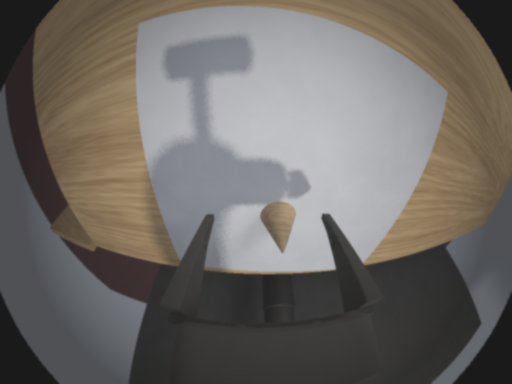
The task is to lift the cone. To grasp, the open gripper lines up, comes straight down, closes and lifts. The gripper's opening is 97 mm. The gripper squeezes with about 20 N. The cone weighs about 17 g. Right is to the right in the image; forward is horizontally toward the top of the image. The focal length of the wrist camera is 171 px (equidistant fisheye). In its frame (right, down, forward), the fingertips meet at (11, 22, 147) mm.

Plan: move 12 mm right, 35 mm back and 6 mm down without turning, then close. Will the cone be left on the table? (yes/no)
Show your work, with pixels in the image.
Open fingertips: (232, 236) and (322, 234)
Their height above the table: 35 mm
Way in: clear.
The fingers overlap it by 19 mm from their tips.
Width at the pads: 15 mm
Once gripped, the pads press on it about 20° from head-on.
Weight: about 17 g
Center of mass: (279, 224), 2 mm horizontally from the middle of where it's gripped
The pads can hold that.
Answer: no

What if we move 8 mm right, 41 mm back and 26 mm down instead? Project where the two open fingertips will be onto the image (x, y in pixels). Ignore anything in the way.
(230, 226) and (312, 225)

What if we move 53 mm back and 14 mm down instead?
(224, 241) and (307, 240)
